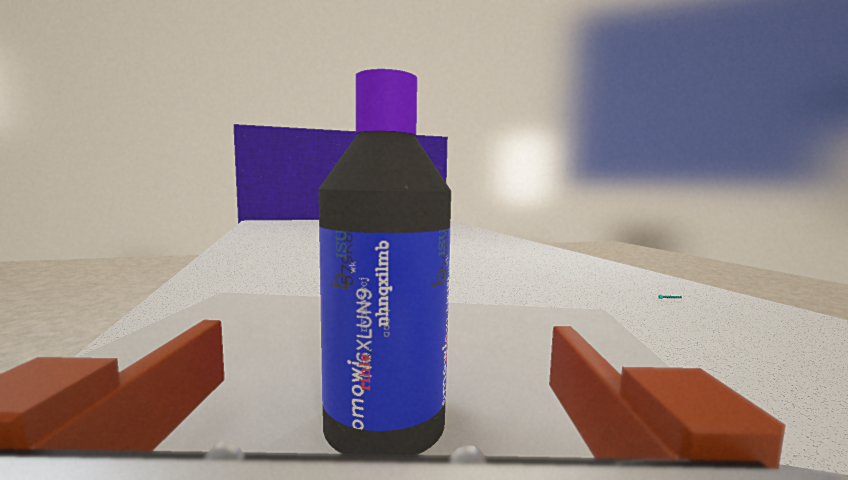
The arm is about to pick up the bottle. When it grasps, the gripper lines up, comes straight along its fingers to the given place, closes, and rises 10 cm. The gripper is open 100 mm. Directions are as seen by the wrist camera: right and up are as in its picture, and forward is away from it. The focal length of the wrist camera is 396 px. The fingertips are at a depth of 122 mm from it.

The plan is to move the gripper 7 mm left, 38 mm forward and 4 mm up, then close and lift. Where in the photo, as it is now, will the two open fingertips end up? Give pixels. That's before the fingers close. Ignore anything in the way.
(255, 313) and (502, 317)

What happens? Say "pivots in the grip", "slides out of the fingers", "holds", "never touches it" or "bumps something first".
never touches it

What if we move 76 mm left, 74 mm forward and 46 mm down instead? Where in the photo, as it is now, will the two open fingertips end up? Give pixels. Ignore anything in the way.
(147, 400) and (349, 404)

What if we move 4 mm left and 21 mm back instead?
(170, 371) and (561, 378)
